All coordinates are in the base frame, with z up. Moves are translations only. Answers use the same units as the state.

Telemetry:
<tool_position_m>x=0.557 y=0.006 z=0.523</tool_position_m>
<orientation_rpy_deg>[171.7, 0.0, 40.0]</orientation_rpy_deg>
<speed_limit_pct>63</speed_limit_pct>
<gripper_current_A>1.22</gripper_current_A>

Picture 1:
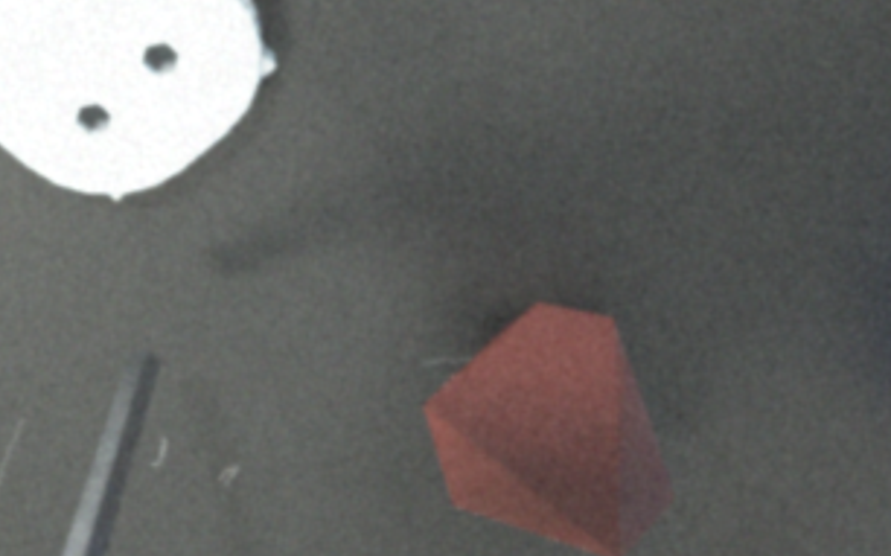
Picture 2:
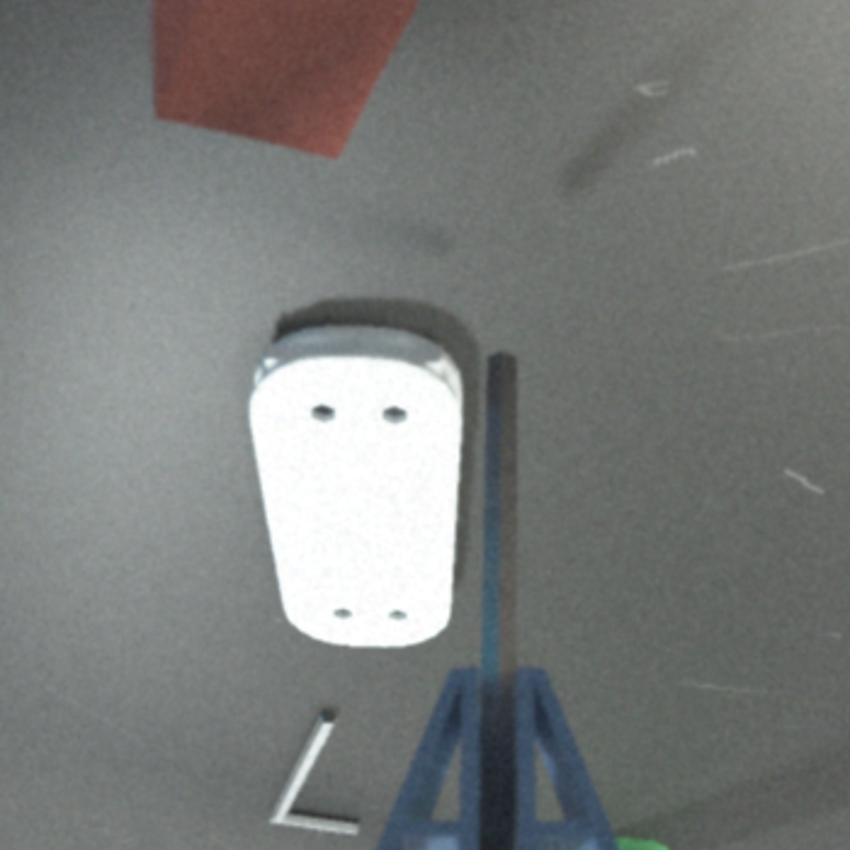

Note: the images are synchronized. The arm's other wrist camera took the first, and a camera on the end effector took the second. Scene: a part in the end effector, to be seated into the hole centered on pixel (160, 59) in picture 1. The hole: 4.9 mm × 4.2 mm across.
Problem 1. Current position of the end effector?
x=0.557 y=0.006 z=0.523
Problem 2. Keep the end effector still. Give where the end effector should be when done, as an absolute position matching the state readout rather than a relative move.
x=0.557 y=0.006 z=0.523
